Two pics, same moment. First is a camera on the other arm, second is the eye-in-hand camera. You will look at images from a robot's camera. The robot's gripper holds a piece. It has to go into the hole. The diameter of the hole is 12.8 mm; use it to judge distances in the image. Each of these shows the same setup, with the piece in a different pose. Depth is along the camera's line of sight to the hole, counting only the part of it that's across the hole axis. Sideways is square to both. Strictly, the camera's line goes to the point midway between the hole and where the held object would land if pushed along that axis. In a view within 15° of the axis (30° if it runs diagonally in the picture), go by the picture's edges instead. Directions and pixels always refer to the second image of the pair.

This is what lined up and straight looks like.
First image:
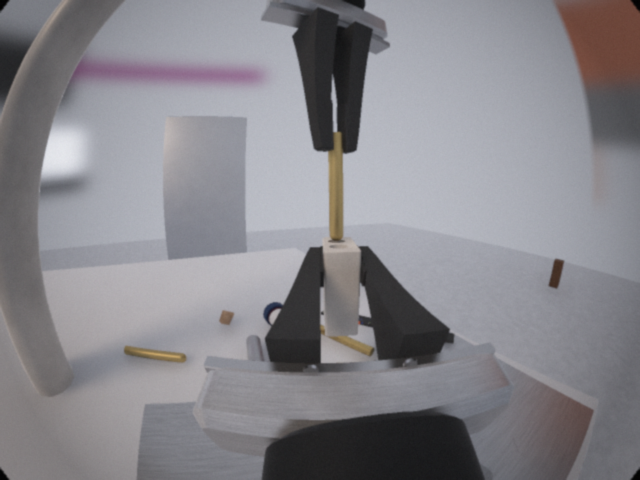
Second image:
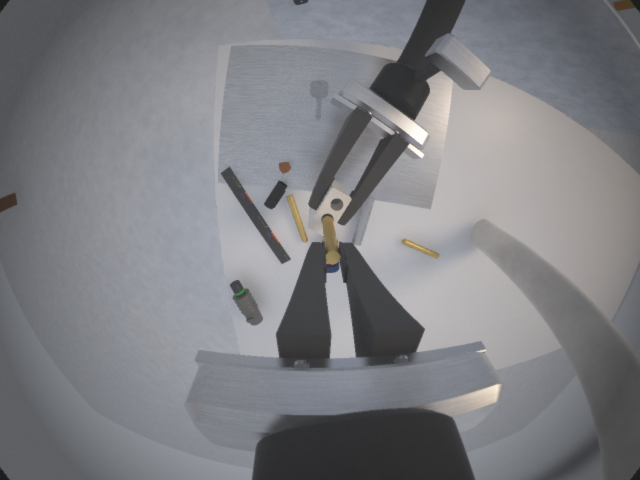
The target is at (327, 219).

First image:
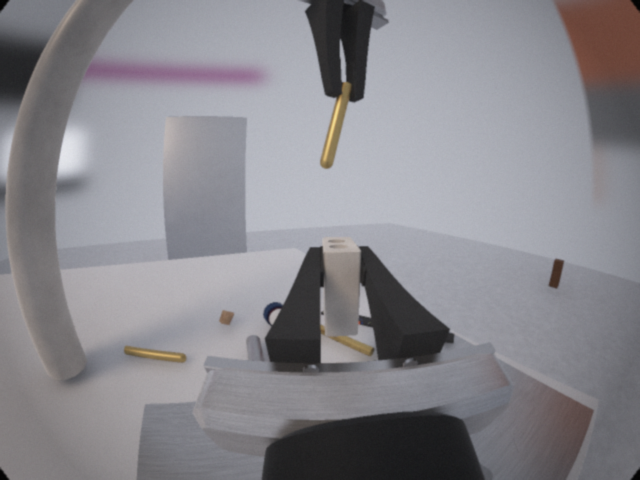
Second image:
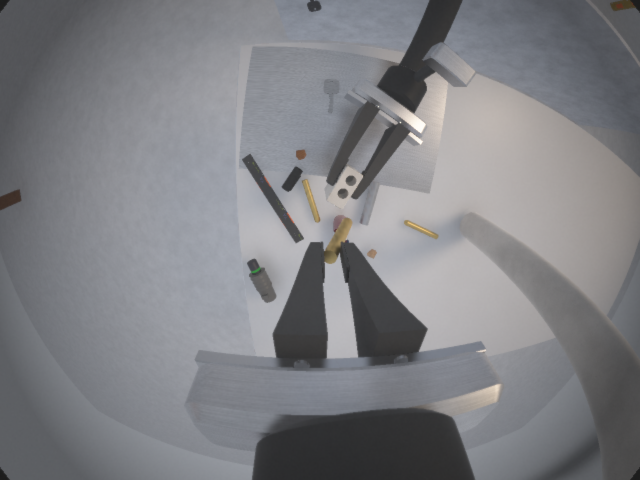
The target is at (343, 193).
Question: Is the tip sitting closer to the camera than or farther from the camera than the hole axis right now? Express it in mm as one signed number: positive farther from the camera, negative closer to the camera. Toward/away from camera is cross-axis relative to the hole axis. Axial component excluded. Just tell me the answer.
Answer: 14
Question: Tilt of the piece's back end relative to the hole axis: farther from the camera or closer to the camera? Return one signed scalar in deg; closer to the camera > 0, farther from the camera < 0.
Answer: 7.4
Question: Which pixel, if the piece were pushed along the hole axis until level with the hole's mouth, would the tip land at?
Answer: (342, 205)

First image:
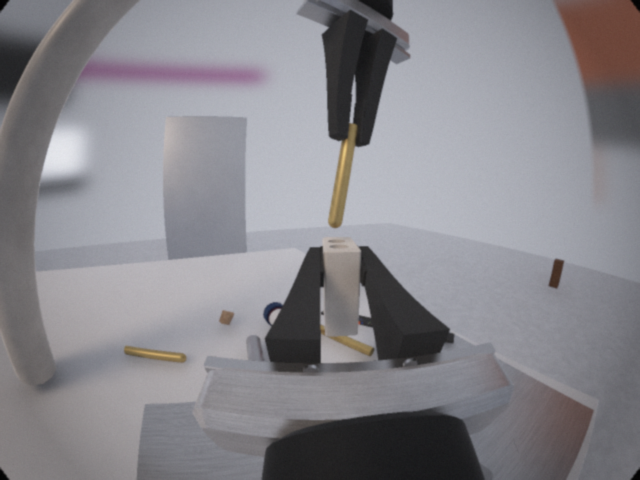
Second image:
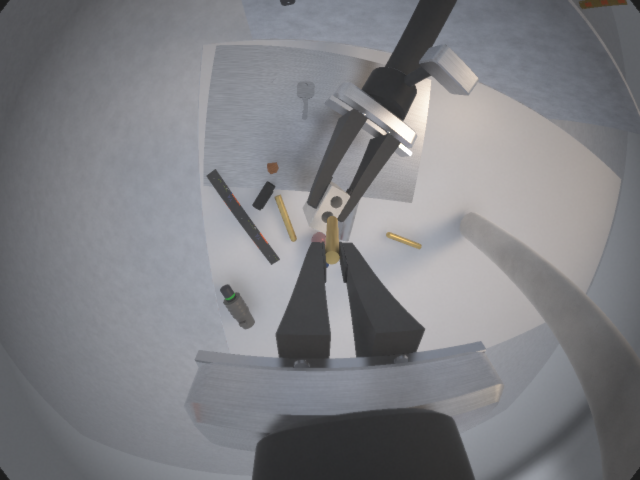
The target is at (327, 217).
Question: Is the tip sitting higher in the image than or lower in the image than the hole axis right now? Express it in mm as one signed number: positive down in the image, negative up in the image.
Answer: -1
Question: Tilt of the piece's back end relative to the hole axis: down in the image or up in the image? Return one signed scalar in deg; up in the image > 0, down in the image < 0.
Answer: -0.2
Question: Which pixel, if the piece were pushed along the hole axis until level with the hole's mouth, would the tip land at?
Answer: (330, 216)

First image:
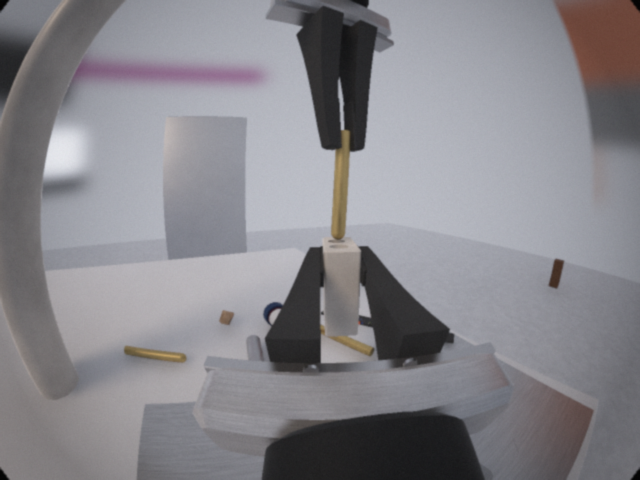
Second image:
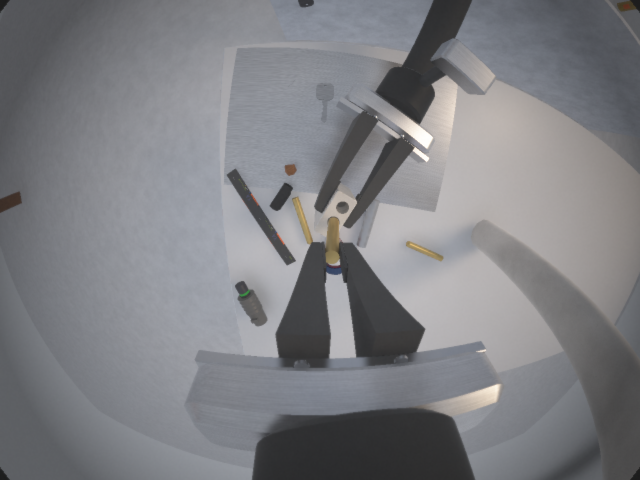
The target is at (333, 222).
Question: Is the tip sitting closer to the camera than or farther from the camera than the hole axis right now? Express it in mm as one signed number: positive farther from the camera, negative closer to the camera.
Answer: -2
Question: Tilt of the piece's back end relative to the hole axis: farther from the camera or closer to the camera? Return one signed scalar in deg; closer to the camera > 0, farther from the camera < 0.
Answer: 1.6
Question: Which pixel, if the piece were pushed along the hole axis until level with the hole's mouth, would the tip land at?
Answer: (333, 220)
